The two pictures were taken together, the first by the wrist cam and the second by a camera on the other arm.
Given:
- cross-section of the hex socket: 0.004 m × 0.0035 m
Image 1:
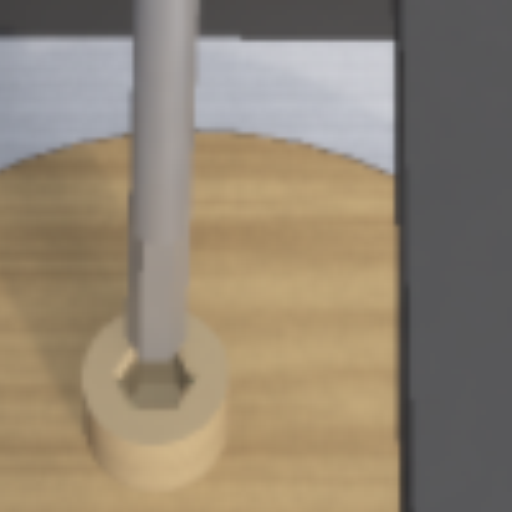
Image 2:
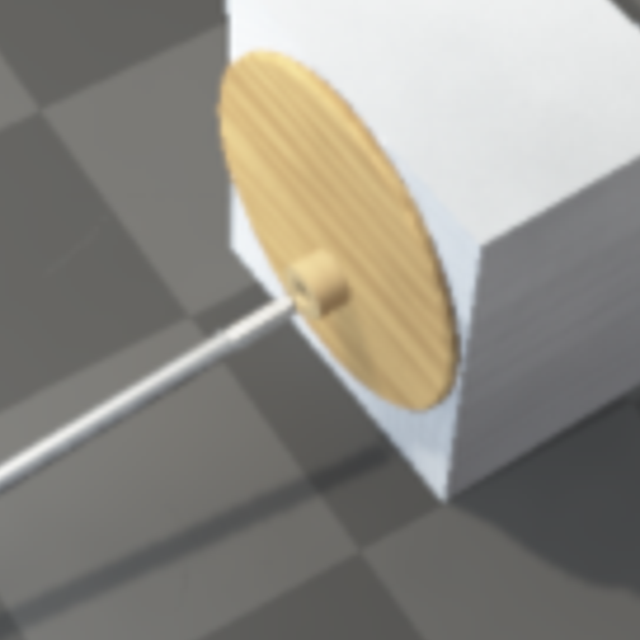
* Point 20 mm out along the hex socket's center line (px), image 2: (177, 363)
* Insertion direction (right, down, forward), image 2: [0.84, -0.48, 0.26]
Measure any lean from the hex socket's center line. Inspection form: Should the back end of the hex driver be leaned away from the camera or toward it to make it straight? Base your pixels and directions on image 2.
The back end should be leaned 8.0° toward the camera.
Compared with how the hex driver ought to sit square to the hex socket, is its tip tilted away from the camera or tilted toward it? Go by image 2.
Toward it
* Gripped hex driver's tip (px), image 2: (292, 303)
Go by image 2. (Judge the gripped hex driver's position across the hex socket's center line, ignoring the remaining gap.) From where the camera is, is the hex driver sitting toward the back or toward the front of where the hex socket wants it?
back
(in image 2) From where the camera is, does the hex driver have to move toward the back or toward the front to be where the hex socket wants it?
front
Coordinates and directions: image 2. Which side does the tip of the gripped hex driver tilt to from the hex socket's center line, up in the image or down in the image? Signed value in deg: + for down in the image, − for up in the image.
-1.8
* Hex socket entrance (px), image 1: (155, 374)
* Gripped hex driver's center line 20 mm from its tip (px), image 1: (163, 92)
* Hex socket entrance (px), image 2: (301, 293)
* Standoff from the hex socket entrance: 1.5 mm
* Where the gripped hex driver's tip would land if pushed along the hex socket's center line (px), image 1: (156, 354)
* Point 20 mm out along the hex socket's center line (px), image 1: (145, 171)
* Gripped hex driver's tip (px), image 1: (155, 340)
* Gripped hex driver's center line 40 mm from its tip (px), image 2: (39, 456)
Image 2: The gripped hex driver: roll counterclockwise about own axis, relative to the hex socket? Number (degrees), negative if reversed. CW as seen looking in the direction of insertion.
0.0
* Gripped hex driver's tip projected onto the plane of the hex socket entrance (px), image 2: (301, 298)
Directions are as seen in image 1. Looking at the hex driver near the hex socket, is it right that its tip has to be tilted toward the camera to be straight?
No
